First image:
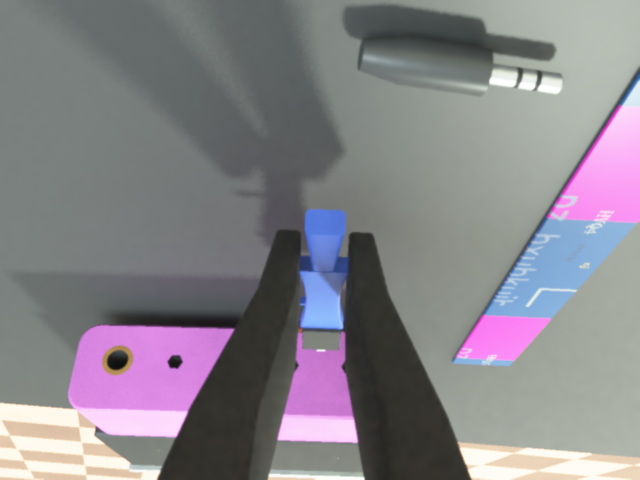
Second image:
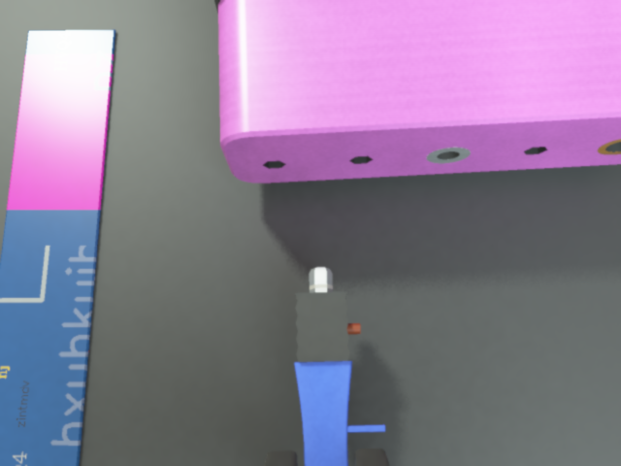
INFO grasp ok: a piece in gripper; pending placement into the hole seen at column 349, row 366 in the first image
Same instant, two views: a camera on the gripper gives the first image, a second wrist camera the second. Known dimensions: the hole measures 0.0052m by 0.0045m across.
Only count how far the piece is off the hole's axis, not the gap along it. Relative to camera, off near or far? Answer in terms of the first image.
Near
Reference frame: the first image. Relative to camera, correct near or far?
Far
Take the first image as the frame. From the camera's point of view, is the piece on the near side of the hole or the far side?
The near side.
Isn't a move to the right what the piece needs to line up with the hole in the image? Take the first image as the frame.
Yes
